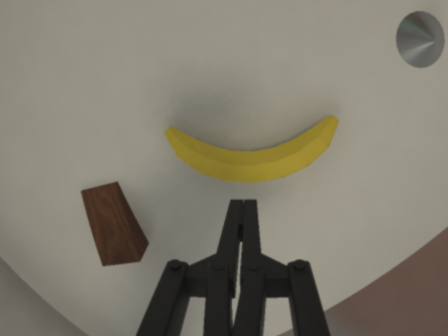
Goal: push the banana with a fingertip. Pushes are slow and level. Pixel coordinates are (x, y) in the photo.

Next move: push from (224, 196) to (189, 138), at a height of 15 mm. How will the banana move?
It slides, and turns clockwise by about 25° (seen from above).
